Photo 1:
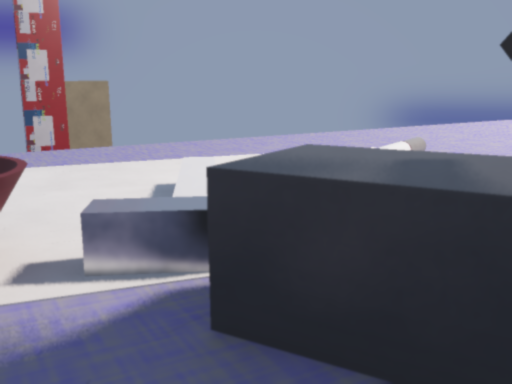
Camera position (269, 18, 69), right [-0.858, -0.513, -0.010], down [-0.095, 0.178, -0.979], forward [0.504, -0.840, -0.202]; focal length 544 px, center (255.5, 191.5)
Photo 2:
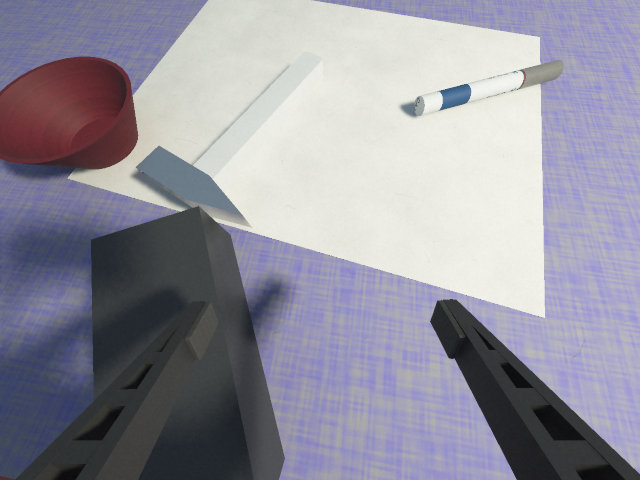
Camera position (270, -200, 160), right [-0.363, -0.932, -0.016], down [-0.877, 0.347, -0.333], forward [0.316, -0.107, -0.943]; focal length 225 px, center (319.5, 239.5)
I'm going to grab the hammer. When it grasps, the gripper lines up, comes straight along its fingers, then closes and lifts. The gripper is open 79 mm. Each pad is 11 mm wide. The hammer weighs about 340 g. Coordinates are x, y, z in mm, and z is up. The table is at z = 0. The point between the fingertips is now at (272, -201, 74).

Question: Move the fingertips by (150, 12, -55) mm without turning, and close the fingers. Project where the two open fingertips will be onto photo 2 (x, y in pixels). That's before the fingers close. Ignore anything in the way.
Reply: (191, 136) and (290, 135)

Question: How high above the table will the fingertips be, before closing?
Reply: 19 mm

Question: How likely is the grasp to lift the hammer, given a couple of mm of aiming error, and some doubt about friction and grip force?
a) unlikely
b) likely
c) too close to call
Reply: a

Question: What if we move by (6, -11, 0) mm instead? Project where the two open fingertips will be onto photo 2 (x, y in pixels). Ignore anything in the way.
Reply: (241, 285) and (451, 284)

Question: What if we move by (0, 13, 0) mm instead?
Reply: (180, 325) and (401, 324)
